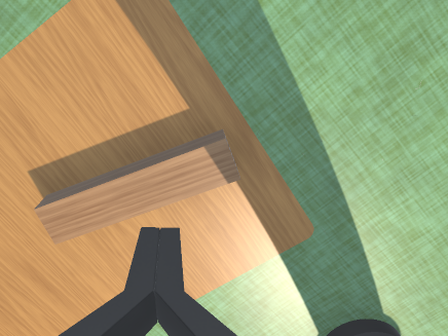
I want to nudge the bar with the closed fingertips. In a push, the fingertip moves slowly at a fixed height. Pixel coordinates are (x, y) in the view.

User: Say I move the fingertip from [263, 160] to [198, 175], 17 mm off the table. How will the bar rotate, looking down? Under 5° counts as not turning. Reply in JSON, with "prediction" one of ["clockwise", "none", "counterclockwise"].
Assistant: {"prediction": "none"}
